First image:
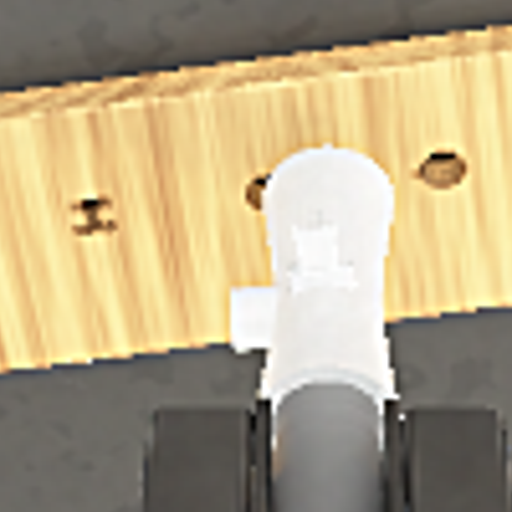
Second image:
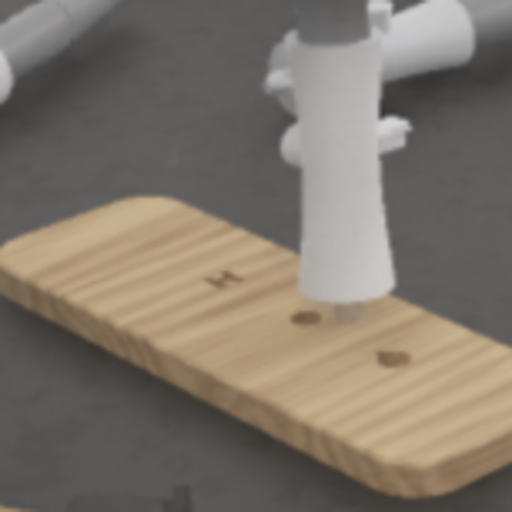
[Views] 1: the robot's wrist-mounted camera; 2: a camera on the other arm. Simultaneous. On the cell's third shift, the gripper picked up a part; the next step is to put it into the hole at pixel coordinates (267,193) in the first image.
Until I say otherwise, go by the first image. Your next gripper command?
Tilt the part's back end 3.9° right and 2.9° to the far side, pivoting on its tip. Shift the part 5.4 mm left and 2.1 mm to the far side. Then slide it straight in.
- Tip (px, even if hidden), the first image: (328, 172)
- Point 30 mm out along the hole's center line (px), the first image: (287, 425)
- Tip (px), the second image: (348, 321)
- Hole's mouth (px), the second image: (305, 318)
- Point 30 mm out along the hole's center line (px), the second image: (292, 77)
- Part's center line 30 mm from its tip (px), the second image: (335, 71)
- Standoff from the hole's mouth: 0.7 mm
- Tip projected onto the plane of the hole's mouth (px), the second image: (349, 327)
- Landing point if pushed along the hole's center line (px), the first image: (327, 167)
